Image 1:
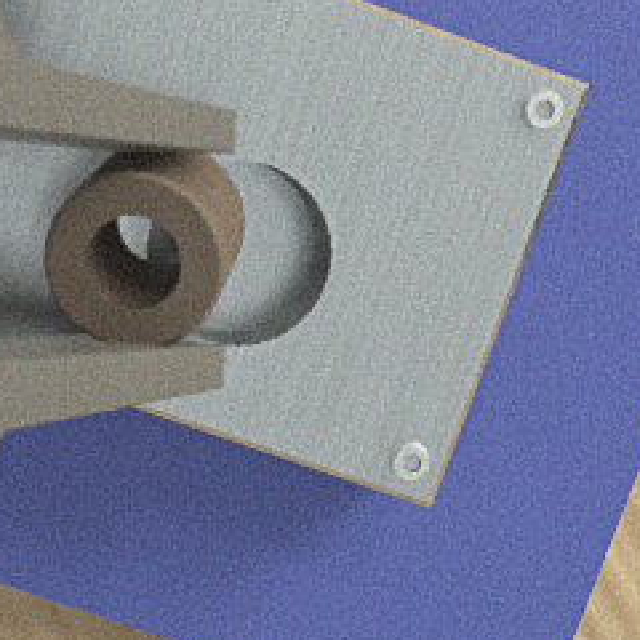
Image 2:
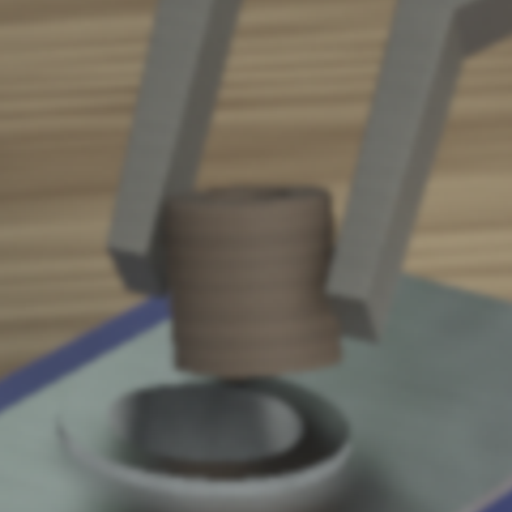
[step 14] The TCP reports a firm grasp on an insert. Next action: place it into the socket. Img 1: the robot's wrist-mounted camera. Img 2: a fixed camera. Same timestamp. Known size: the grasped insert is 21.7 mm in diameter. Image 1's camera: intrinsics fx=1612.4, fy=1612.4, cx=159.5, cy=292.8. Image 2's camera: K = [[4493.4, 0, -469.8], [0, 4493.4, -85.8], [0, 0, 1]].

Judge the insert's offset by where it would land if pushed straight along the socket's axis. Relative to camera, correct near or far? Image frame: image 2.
Near
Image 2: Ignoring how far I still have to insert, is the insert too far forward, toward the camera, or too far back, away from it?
It's too far back.
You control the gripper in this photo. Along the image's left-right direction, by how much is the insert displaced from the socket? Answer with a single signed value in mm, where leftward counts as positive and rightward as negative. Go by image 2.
-6.4 mm
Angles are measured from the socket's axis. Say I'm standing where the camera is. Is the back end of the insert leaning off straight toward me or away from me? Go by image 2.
Away
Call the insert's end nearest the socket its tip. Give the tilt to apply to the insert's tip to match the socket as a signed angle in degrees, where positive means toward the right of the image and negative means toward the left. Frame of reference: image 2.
-6.7°
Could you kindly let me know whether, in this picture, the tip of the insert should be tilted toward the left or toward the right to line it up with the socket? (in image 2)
The tip should be tilted toward the left.
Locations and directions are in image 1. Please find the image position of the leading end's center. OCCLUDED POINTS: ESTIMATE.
[162, 221]
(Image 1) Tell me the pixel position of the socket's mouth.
[239, 253]
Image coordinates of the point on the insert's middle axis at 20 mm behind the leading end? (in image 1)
[136, 259]
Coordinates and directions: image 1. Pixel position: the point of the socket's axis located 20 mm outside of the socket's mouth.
[257, 268]
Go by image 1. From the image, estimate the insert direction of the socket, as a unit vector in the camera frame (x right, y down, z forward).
[-0.06, -0.11, 0.99]
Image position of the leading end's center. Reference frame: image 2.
[257, 363]
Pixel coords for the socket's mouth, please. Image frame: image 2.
[204, 421]
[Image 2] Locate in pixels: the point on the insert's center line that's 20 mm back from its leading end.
[247, 209]
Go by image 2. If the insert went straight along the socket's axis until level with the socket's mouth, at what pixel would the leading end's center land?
[256, 395]
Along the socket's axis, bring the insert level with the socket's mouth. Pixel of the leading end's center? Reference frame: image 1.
[160, 219]
